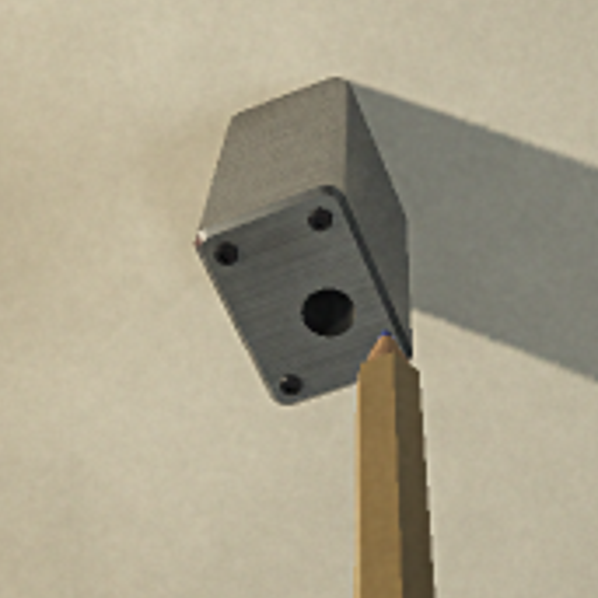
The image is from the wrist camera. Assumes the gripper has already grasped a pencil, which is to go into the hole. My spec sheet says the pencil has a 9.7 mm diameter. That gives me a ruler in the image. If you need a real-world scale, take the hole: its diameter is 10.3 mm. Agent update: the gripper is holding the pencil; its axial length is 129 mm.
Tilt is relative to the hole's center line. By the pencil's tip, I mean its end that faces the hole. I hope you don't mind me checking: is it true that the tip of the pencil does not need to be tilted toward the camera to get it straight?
No

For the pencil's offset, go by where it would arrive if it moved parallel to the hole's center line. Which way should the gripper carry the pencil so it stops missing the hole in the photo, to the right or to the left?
It should carry it to the left.

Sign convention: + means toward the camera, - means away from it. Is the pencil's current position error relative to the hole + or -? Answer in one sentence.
The error is +.
